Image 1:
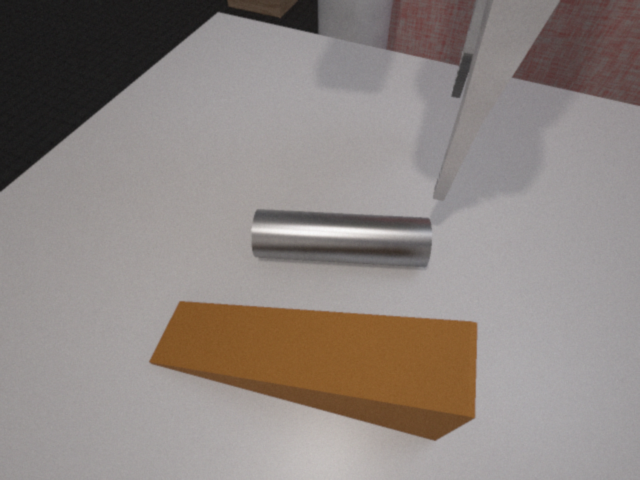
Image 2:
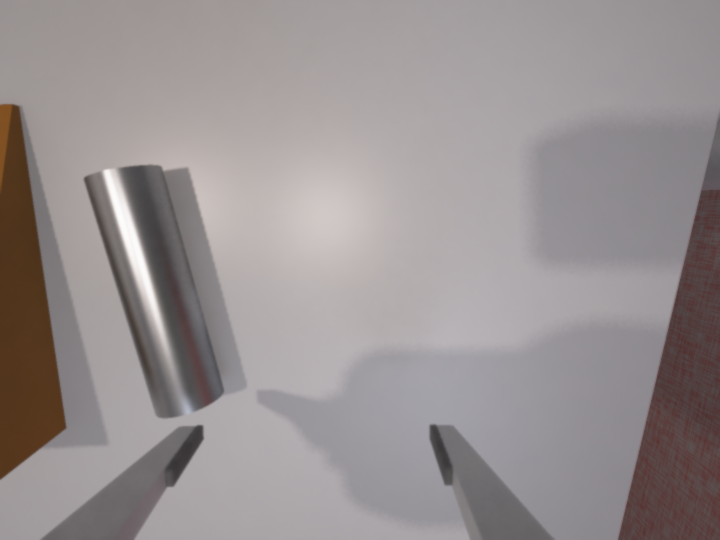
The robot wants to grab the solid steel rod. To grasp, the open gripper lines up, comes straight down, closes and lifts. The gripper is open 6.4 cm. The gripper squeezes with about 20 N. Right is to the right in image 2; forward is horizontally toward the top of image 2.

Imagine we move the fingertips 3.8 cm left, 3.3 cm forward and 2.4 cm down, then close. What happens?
It's held firmly, and lifts cleanly.

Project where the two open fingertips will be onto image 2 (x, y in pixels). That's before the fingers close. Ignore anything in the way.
(104, 298) and (302, 299)

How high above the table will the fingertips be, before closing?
0.9 cm

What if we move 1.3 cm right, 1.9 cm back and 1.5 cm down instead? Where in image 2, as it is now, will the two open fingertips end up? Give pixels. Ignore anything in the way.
(264, 464) and (461, 463)

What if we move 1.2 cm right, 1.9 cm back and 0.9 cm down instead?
(256, 475) and (462, 474)

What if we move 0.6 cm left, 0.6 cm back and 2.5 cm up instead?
(144, 510) and (422, 508)
